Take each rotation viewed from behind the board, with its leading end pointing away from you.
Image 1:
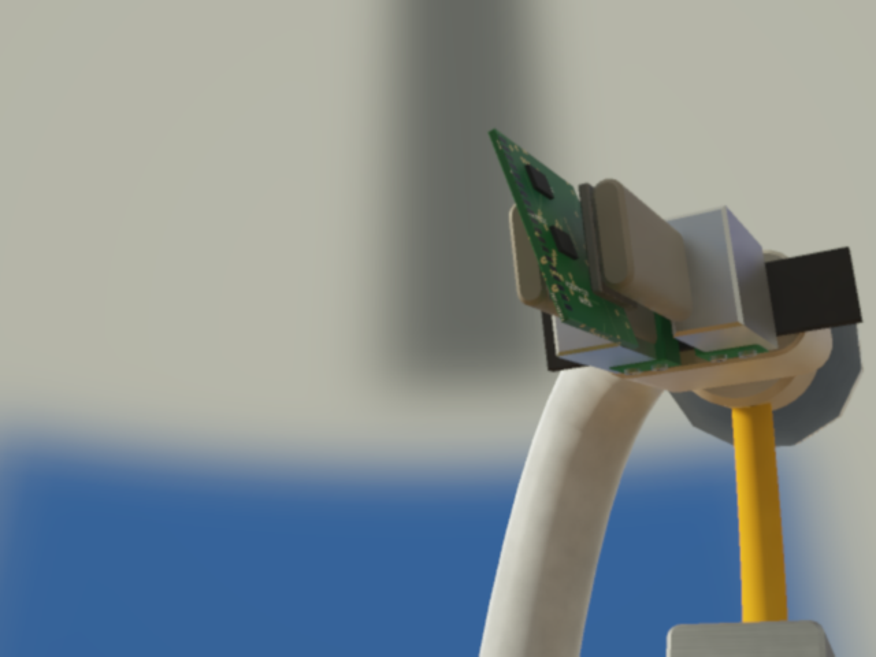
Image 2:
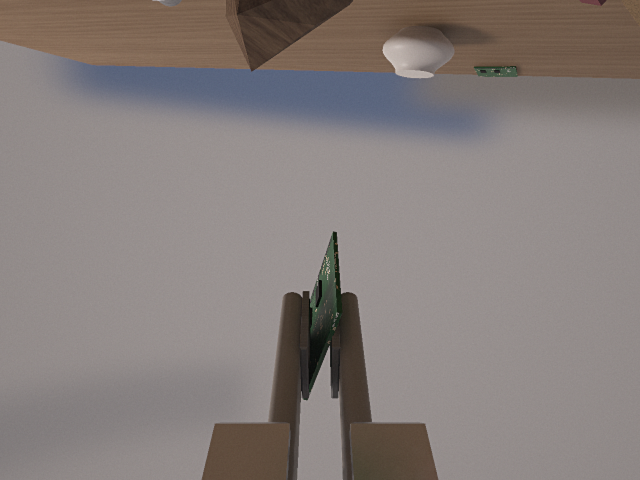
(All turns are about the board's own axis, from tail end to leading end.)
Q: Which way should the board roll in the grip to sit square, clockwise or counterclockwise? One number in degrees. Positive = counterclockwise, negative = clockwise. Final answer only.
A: 15
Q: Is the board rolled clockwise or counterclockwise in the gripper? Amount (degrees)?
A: 15° clockwise
